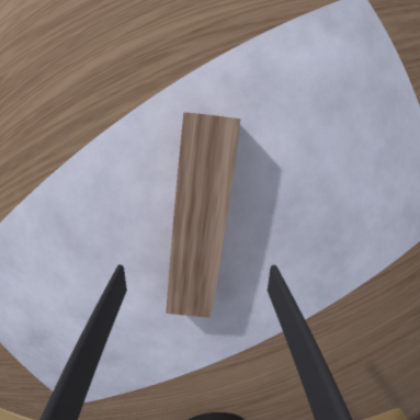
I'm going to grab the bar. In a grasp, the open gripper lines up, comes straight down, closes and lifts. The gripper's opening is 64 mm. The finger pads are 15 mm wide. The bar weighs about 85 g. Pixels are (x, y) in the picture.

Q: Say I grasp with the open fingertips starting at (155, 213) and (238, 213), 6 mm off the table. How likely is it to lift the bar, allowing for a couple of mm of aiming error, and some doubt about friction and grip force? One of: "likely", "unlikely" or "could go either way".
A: likely
